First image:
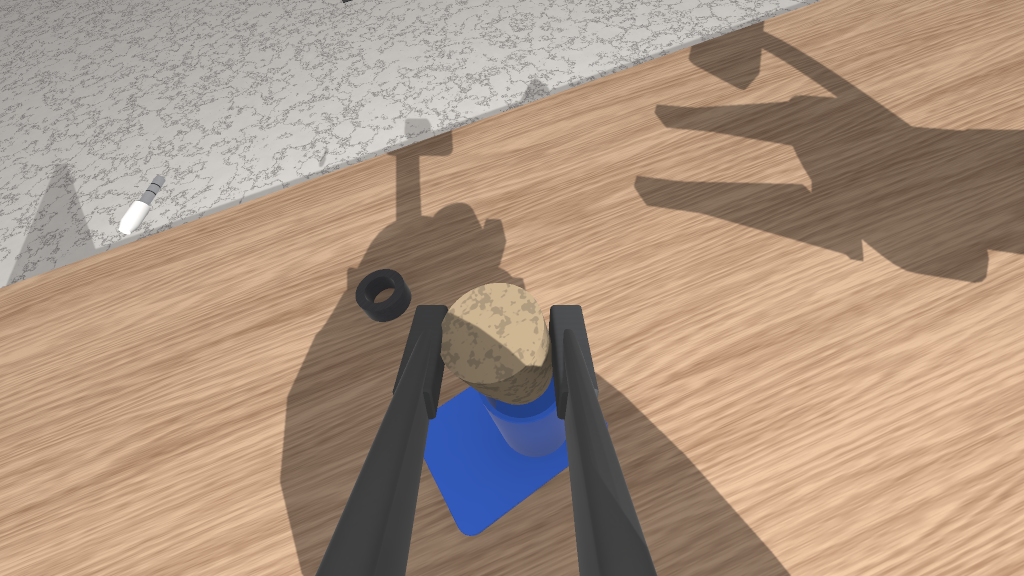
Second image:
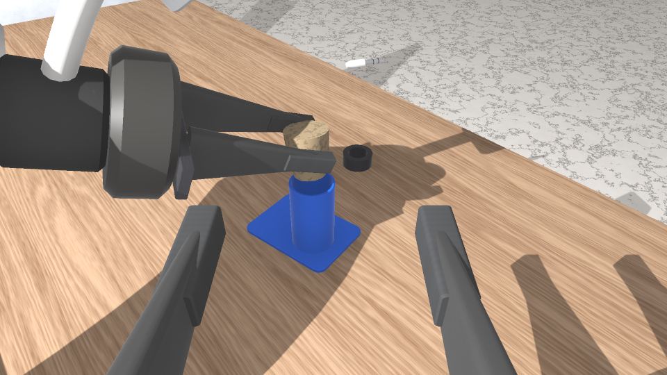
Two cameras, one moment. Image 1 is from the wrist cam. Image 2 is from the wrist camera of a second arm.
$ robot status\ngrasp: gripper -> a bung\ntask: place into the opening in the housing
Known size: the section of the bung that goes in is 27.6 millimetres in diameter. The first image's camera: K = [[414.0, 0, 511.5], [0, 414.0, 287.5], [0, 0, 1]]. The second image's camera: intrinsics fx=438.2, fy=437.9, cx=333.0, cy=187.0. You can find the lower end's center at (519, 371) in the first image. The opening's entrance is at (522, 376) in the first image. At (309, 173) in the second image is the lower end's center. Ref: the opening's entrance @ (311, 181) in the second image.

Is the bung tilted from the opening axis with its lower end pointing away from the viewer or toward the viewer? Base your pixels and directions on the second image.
toward

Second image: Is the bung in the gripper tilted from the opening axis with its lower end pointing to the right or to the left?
right

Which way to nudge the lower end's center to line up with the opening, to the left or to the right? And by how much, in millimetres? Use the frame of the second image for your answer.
1 mm right

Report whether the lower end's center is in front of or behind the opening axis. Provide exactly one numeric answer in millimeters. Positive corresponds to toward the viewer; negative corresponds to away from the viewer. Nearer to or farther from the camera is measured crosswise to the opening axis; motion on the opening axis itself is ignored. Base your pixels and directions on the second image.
0
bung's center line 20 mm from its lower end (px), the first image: (502, 347)
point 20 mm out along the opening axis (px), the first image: (514, 352)
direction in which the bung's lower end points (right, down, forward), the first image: [0.26, 0.51, 0.82]
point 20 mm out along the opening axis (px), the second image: (311, 157)
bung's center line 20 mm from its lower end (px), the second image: (307, 146)
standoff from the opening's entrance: 8 mm
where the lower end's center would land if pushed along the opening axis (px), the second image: (310, 182)
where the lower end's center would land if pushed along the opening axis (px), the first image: (522, 379)
